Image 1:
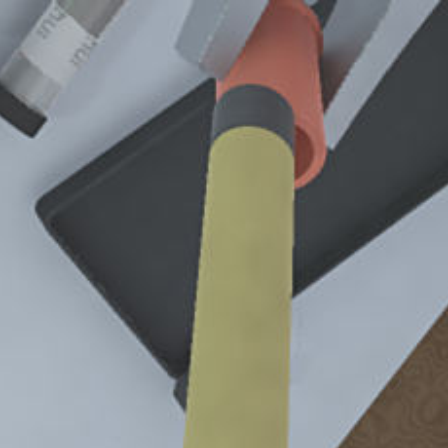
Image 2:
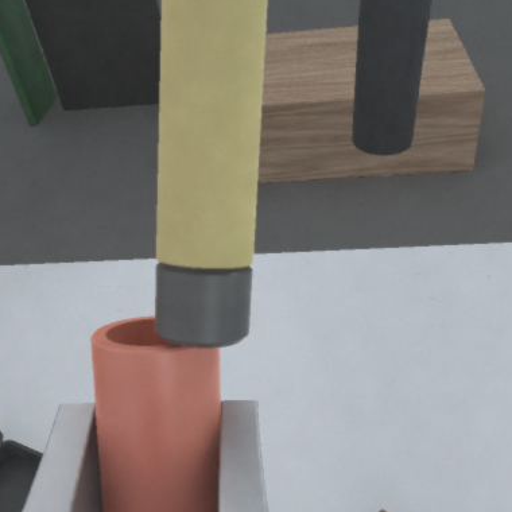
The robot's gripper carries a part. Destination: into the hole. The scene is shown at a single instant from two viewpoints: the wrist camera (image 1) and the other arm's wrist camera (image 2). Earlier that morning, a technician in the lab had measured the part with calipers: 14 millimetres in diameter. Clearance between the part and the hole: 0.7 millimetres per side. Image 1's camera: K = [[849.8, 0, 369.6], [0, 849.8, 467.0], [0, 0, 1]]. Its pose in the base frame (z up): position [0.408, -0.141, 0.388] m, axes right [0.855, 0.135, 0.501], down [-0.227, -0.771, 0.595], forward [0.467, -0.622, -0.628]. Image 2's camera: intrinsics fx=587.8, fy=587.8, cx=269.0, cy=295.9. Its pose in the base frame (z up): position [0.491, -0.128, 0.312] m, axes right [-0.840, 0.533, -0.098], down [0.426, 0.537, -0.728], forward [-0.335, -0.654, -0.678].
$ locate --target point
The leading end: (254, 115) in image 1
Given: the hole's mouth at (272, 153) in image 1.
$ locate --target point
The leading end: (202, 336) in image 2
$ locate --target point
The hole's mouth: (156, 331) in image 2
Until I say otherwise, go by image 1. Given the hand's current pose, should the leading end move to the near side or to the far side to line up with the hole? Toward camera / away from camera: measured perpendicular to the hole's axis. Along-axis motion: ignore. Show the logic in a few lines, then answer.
Image 1: leading end at (254, 115), hole at (272, 153)
Image 2: leading end at (202, 336), hole at (156, 331)
Let g be the gap along the axis, d the offset away from image 1's camera, and s the offset to the right in image 1
s ≈ -2.7 mm
In image 1 it looks -6.1 mm out along the axis: 0.66 g + 0.75 d + 0.01 s = -6.1
In image 2 it looks -1.2 mm out along the axis: 0.96 g + 0.24 d - 0.14 s = -1.2
Solving: g = 0.5 mm, d = -8.5 mm
=> far side
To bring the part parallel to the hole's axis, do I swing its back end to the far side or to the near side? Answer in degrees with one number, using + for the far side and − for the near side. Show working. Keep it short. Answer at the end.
Leading end at (254, 115)
50 mm back along its center line: (241, 347)
If it were straight, that would be at (264, 351)
The difference has a component of 3.6 px to the near side
At about 4.12 px/mm, that's 3.6 / 4.12 = 0.9 mm
Its back end leans asin(0.9 / 50) = 1° that way, so its leading end points to the far side
=> 1
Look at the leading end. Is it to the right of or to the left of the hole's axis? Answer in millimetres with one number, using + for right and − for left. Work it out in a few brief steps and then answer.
Leading end at (254, 115), hole at (272, 153)
Gap along the axis ≈ 0.5 mm
Pushed straight in, it lands at (254, 113)
Its miss has a component of 15.5 px left
Scale that way ≈ 5.66 px/mm
Offset = 15.5 / 5.66 = 2.7 mm
=> -2.7
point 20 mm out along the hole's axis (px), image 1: (276, 235)
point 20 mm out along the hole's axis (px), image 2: (150, 202)
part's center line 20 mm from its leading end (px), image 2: (207, 201)
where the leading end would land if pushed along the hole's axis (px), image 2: (202, 339)
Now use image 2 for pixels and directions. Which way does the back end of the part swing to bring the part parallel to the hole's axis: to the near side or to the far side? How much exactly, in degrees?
1° to the near side
